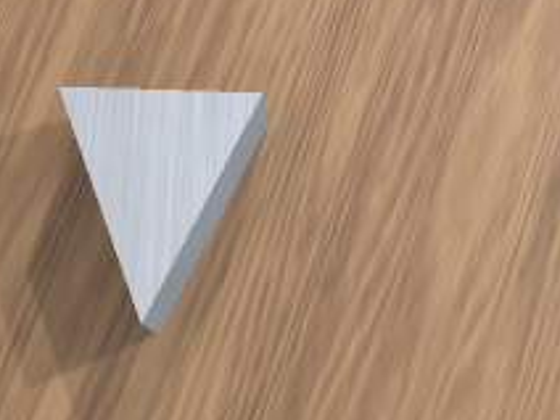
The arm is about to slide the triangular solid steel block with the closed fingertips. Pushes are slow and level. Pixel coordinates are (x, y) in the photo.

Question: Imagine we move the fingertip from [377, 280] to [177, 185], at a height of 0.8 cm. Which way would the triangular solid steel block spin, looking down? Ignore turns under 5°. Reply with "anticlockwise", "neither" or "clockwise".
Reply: neither

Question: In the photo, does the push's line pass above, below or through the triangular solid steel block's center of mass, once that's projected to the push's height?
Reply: Through it

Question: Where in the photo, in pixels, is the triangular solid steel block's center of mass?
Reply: [162, 176]

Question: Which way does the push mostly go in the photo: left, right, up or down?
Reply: left
